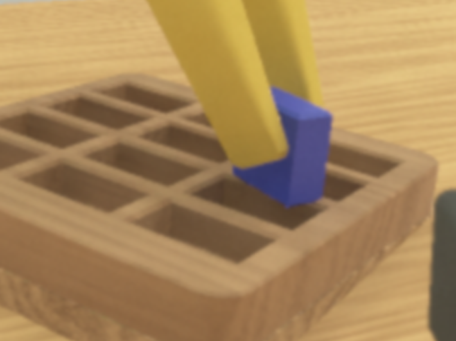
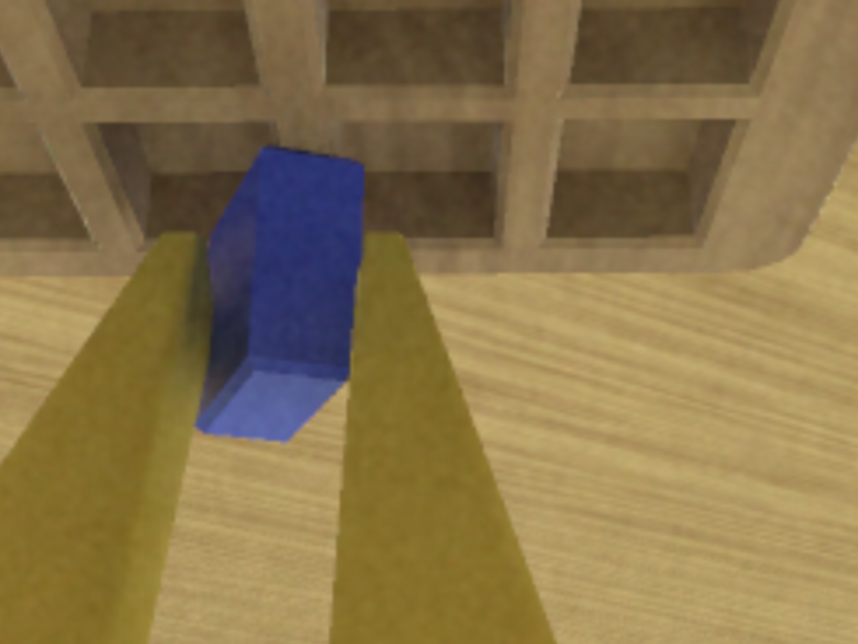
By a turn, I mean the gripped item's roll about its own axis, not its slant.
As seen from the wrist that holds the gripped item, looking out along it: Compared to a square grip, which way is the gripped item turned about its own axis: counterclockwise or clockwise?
Clockwise
